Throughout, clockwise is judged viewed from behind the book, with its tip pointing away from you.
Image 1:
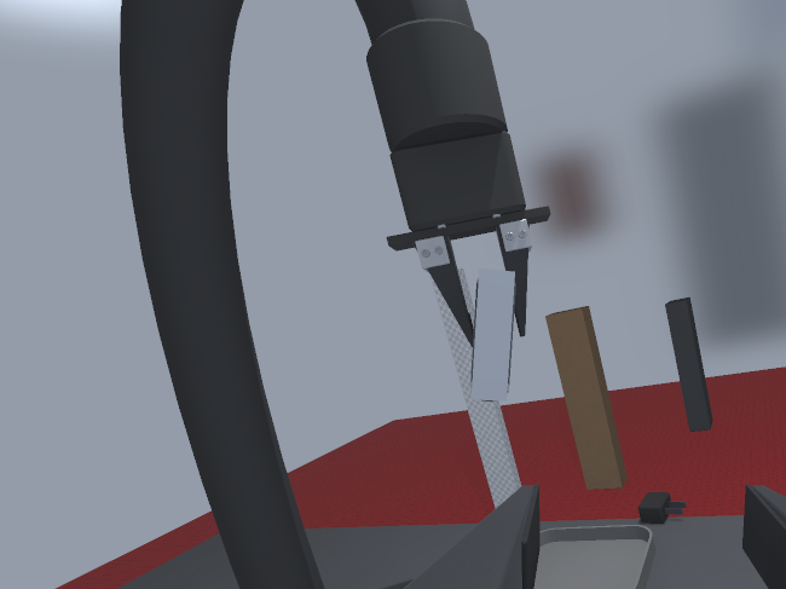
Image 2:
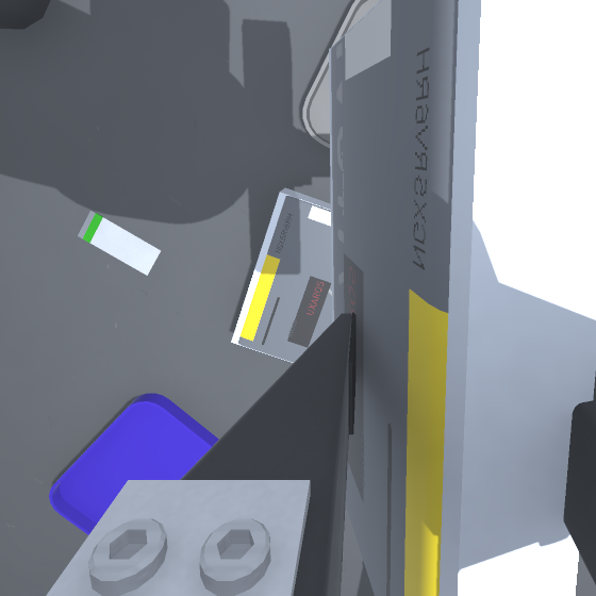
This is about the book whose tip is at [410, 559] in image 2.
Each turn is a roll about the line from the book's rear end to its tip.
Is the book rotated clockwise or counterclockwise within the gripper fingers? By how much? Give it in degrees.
Counterclockwise, 17 deg
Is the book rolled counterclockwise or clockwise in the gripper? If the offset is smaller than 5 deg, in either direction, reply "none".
Counterclockwise
